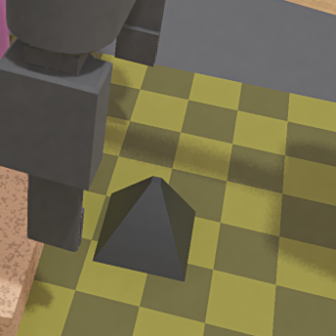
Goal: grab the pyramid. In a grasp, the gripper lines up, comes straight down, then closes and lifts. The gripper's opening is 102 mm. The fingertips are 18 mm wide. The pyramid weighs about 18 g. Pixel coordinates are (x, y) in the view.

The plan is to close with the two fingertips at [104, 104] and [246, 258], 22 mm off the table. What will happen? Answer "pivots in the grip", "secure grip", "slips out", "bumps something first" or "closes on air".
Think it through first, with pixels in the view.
Way in: clear.
The fingers overlap it by 7 mm from their tips.
They meet a corner or a slope.
That's too steep for friction to hold.
Answer: slips out
